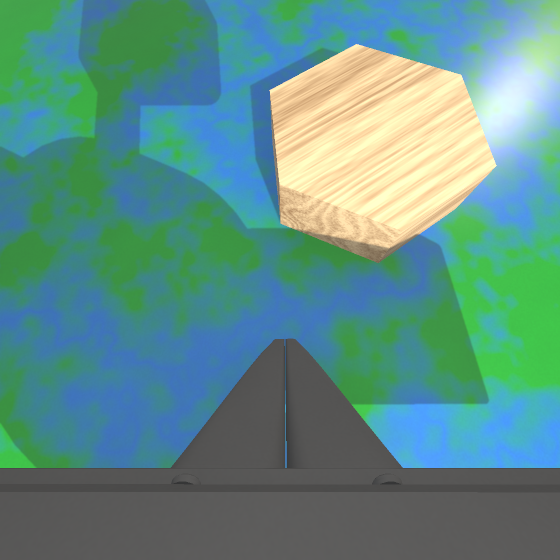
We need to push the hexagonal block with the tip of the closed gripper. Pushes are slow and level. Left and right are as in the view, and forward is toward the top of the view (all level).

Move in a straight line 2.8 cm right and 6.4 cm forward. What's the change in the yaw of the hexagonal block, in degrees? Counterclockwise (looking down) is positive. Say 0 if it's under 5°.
0

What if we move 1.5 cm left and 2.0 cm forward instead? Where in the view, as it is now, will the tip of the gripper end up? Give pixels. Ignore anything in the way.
[245, 290]

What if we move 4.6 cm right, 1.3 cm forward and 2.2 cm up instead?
[436, 289]
